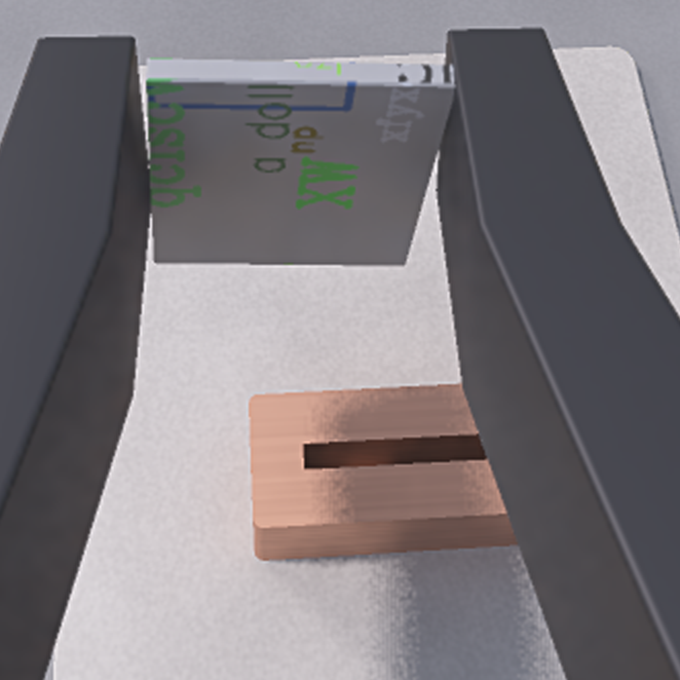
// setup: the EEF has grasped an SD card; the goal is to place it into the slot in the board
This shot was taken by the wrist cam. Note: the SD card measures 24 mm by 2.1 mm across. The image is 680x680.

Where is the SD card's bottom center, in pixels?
(279, 255)
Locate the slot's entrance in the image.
(410, 450)
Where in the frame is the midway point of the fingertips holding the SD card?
(292, 118)
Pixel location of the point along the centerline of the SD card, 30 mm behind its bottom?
(300, 85)
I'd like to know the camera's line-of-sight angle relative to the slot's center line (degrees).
19°
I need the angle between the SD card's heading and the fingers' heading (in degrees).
75°
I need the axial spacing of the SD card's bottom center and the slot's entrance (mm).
38.5 mm
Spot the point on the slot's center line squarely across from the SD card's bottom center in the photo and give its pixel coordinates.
(444, 314)
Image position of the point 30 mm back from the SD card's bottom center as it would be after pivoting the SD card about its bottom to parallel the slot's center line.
(281, 86)
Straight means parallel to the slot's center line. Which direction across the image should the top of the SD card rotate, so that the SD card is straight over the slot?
Left
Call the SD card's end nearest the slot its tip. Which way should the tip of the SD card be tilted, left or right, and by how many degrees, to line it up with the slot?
Right, 3 degrees
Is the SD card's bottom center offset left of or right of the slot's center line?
left
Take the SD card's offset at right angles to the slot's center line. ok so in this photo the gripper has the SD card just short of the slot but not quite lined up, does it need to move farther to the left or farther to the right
farther to the right
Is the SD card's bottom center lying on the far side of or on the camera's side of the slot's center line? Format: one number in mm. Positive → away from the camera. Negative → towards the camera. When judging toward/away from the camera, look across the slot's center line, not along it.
3.6
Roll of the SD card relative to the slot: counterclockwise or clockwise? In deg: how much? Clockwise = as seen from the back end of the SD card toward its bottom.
clockwise, 2°
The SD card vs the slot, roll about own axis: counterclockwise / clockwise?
clockwise
